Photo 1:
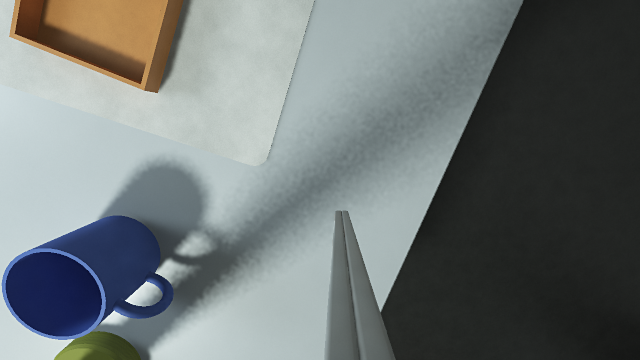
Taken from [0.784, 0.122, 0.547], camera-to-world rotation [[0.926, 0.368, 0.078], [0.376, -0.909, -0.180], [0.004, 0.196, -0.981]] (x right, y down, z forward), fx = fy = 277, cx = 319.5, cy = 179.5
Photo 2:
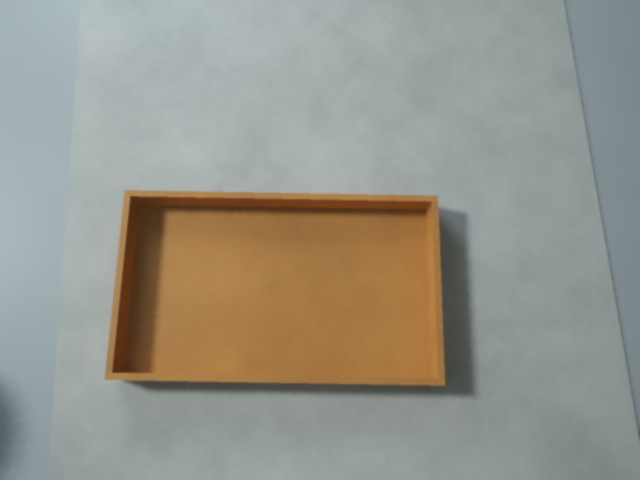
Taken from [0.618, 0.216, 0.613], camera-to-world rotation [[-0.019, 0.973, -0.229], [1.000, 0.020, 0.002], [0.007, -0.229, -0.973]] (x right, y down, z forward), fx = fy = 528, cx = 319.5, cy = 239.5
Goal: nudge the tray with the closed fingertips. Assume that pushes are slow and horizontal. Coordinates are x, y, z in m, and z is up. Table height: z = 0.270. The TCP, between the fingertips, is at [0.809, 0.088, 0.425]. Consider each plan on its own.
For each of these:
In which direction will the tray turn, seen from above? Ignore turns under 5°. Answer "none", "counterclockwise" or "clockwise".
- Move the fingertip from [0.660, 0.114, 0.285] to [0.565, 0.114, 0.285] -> clockwise
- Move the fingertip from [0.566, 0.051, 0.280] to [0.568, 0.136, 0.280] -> none
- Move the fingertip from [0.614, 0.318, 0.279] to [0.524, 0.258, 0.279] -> counterclockwise
